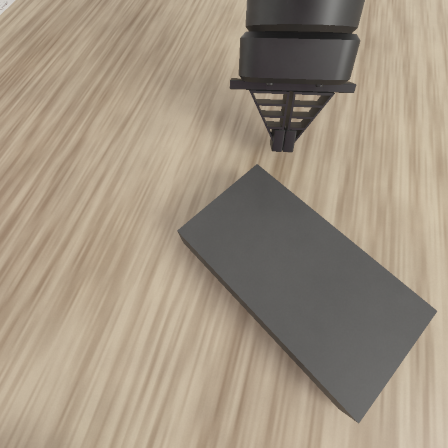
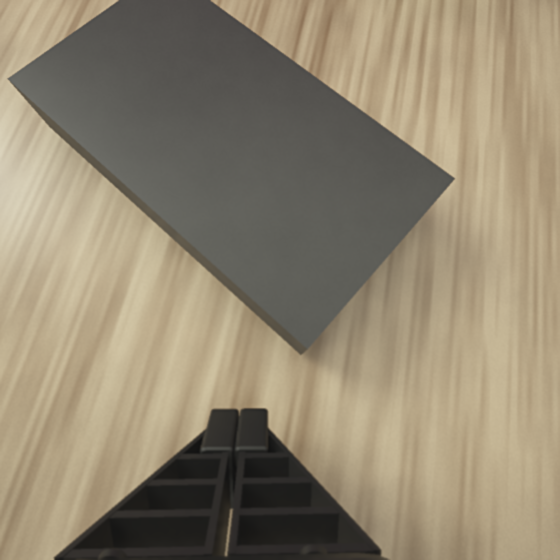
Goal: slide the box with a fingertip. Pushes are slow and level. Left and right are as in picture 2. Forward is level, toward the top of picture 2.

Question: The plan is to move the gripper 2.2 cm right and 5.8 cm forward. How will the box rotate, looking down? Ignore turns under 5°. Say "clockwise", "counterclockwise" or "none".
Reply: counterclockwise

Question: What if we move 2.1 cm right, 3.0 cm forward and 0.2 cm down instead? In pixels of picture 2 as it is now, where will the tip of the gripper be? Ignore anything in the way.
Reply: (304, 342)
